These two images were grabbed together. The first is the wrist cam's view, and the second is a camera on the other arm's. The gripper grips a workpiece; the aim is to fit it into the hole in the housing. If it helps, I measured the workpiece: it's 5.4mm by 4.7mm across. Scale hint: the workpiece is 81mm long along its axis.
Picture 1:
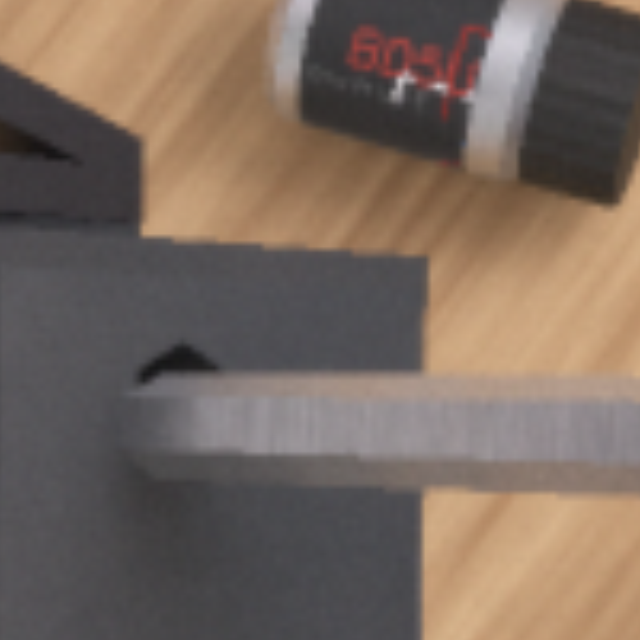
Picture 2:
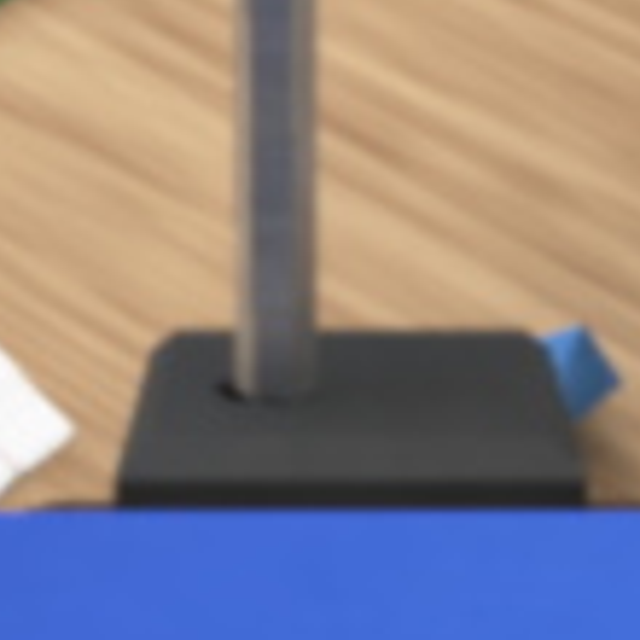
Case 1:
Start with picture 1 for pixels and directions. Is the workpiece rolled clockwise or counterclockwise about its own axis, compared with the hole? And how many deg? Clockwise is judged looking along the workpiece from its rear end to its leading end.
clockwise, 4°
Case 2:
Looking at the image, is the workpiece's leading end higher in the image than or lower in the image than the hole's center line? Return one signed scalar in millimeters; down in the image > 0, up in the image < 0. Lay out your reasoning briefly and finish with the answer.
Leading end at (156, 426), hole at (182, 400)
Gap along the axis ≈ 0.1 mm
Pushed straight in, it lands at (154, 426)
Its miss has a component of 26.7 px down in the image
Scale that way ≈ 19.32 px/mm
Offset = 26.7 / 19.32 = 1.4 mm
So: 1.4
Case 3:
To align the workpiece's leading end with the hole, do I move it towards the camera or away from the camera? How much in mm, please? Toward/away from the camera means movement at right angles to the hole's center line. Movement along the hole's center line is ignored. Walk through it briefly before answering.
Picture 1: leading end at (156, 426), hole at (182, 400)
Picture 2: leading end at (276, 394), hole at (256, 389)
Let g be the gap along the axis, d the offset away from picture 1's camera, and s the offset downward in picture 1
s ≈ 1.4 mm
In picture 1 it looks -1.3 mm out along the axis: 0.57 g + 0.82 d - 0.01 s = -1.3
In picture 2 it looks -0.3 mm out along the axis: 0.96 g + 0.29 d - 0.01 s = -0.3
Solving: g = 0.2 mm, d = -1.7 mm
So: away, 1.7 mm
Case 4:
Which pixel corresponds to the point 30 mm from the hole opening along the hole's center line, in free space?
(563, 405)
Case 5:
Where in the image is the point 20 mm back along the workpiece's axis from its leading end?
(401, 431)
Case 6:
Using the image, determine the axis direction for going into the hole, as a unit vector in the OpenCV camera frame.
[-0.77, -0.03, 0.64]
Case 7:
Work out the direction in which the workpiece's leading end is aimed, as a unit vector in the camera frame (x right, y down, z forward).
[-0.77, -0.03, 0.64]
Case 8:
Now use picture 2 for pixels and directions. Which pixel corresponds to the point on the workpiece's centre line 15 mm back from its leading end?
(275, 172)
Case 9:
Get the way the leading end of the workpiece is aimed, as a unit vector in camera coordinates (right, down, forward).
[0.00, 0.97, 0.24]
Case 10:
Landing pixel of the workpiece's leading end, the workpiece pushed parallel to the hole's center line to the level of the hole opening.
(276, 396)
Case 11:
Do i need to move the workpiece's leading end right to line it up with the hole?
no
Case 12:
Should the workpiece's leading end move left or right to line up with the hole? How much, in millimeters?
left, 1.3 mm
